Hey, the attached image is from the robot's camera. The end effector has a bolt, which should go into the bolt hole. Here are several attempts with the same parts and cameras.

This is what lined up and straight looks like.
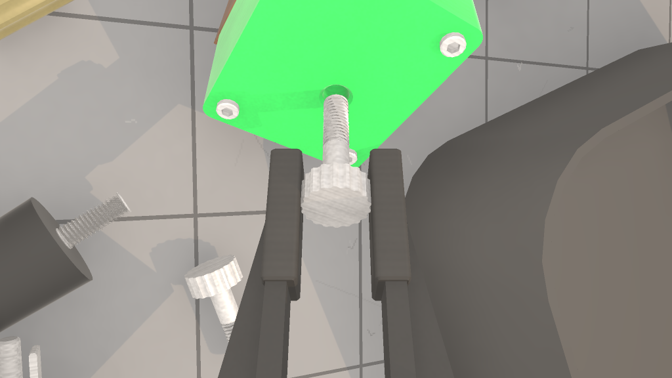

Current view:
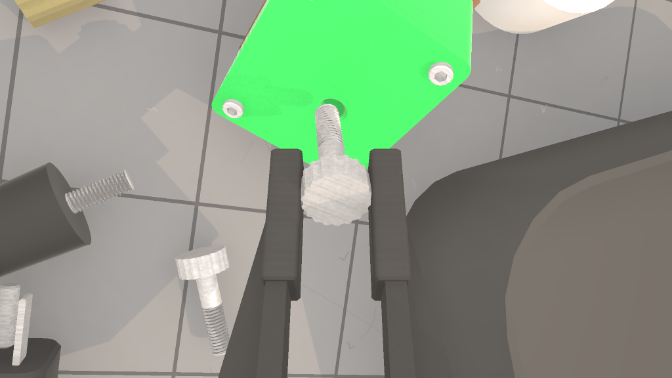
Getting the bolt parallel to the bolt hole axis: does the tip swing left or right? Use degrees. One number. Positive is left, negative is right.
-13
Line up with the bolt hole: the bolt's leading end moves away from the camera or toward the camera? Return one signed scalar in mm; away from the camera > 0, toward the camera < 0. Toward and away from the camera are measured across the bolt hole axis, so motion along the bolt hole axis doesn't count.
3.5
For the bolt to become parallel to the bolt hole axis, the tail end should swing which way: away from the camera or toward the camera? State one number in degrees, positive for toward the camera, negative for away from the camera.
-11
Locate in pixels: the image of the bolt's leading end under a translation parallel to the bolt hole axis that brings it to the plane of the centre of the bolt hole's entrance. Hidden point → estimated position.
[331, 99]

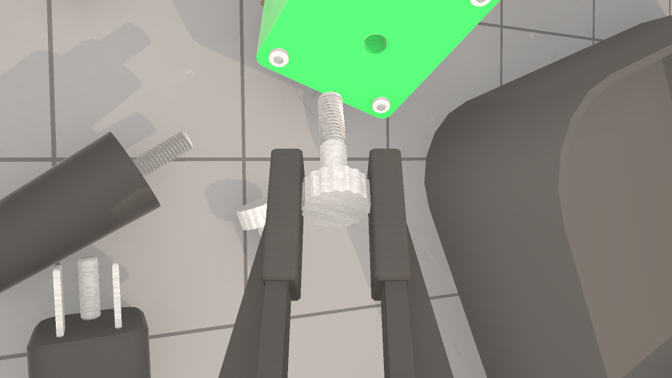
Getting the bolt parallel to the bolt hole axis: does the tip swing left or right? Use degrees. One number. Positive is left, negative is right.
-3
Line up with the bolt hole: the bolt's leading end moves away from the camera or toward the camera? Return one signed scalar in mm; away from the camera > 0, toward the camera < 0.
4.3
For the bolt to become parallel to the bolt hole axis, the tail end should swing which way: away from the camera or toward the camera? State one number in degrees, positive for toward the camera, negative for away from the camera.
3
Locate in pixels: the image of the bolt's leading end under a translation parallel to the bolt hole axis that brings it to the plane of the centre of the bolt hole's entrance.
[330, 34]

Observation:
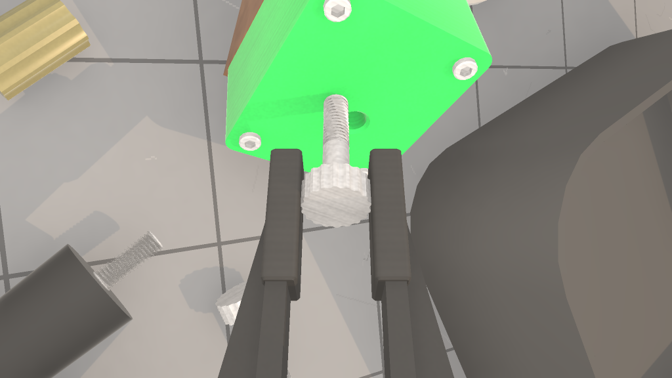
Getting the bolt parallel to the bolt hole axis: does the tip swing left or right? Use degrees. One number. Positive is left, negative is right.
6
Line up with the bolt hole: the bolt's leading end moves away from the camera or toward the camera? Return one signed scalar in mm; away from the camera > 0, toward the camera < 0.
8.5
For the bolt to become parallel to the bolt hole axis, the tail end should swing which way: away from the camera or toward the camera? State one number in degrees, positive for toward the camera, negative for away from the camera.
-1
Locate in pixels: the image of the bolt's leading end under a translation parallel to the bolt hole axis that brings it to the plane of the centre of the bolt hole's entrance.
[335, 100]

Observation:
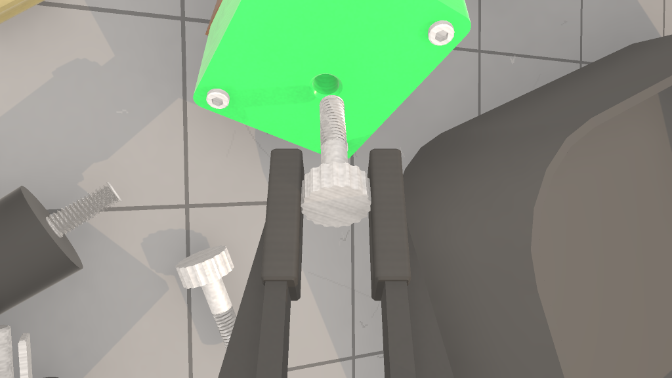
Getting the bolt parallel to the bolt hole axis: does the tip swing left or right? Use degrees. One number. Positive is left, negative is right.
-2
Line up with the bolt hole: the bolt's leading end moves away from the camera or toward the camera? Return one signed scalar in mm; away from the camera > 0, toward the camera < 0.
-1.6
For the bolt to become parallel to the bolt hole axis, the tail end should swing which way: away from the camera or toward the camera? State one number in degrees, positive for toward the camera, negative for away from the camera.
-1
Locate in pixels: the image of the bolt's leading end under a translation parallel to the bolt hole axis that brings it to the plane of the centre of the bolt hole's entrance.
[331, 91]

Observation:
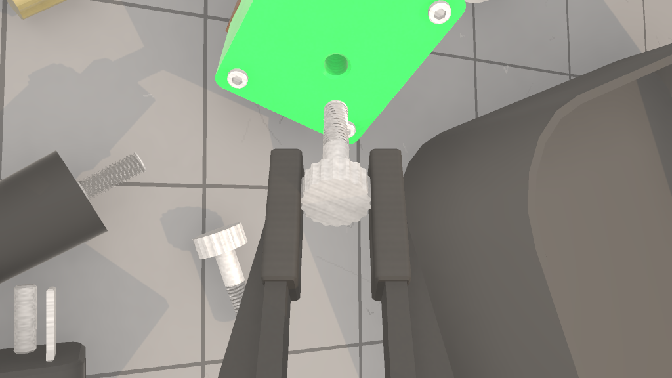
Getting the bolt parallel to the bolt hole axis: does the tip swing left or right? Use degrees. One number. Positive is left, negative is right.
0
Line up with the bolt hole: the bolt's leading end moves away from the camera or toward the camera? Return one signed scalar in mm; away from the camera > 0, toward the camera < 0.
-0.1
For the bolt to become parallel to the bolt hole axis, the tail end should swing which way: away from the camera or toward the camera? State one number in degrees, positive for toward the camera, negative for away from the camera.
0
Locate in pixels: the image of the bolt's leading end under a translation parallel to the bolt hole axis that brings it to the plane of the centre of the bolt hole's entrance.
[335, 67]

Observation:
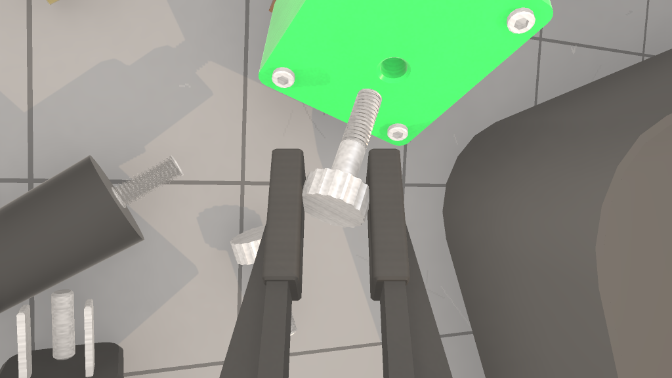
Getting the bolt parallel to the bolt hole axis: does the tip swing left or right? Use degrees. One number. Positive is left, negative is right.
13
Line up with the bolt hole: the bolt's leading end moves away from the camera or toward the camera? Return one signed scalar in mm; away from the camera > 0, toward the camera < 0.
-1.3
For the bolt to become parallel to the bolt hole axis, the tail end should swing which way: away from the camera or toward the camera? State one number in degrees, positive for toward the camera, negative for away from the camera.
7
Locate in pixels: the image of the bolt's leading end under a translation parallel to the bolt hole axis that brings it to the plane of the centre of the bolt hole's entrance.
[371, 74]

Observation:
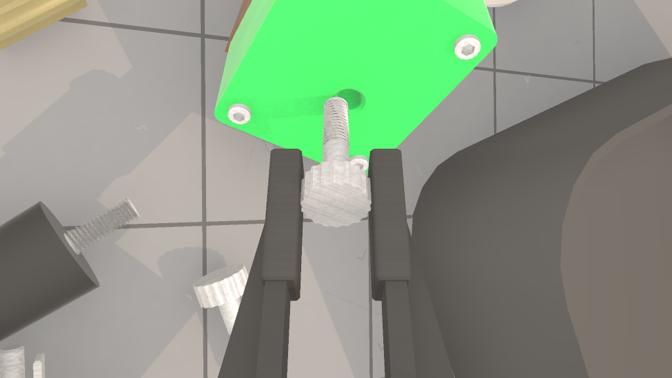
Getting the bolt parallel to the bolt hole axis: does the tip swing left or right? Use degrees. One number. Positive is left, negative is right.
0
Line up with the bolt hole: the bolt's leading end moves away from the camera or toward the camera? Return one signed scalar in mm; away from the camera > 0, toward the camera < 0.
-0.7
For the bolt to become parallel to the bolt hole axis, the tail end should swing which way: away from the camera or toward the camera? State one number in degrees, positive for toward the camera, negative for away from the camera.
0
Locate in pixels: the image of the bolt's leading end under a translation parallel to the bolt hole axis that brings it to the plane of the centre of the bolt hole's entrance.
[335, 104]
